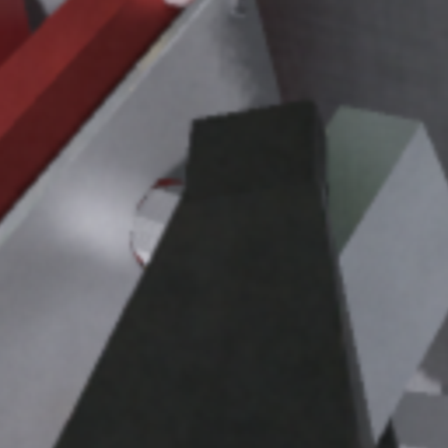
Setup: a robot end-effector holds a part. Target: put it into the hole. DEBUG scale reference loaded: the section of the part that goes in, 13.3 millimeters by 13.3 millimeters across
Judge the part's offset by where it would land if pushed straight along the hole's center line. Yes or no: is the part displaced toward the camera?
Yes

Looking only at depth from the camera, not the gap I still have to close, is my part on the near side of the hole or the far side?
It's on the near side.

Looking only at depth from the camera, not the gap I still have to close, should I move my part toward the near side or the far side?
Toward the far side.

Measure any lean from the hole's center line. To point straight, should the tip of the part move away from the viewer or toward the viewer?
toward

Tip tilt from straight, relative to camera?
9° away from the camera.

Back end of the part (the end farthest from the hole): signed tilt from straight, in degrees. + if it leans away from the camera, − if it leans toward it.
-9°
